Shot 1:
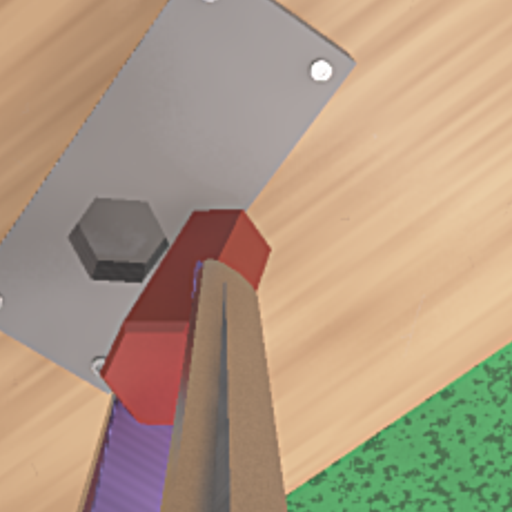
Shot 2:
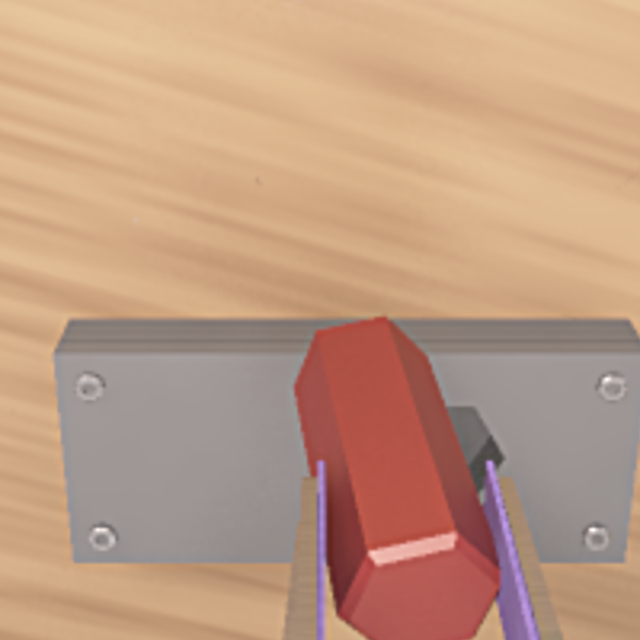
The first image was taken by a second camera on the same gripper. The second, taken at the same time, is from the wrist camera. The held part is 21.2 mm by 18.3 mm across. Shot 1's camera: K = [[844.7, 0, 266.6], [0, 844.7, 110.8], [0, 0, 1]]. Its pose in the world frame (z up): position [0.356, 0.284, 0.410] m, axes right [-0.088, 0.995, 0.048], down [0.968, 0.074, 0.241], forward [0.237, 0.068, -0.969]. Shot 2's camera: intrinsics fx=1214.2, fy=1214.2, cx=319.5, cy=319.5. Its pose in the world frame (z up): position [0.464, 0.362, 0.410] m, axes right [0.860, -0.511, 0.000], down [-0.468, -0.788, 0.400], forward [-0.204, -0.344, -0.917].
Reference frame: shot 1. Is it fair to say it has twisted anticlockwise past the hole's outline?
Yes
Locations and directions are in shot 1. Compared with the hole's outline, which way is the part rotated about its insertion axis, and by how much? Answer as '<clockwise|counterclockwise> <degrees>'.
counterclockwise 11
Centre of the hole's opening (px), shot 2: (437, 458)
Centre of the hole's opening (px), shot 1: (118, 241)
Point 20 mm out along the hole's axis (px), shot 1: (106, 281)
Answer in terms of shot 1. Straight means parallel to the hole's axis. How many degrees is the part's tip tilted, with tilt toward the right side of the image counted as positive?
11°
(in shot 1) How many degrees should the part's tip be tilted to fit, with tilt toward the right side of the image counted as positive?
-11°
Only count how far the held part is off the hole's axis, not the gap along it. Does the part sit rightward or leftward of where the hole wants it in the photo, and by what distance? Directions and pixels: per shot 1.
Rightward, 22 mm
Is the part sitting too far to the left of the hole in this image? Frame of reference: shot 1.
No
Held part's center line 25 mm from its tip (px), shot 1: (196, 302)
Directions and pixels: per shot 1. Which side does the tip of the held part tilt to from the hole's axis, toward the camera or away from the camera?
Toward
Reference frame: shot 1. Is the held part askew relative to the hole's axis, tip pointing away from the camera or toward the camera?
Toward
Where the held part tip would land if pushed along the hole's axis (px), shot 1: (223, 239)
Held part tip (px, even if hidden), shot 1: (223, 247)
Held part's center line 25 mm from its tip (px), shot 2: (387, 470)
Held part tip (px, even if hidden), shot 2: (359, 367)
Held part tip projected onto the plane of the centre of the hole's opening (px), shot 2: (358, 355)
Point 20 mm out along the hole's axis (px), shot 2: (449, 526)
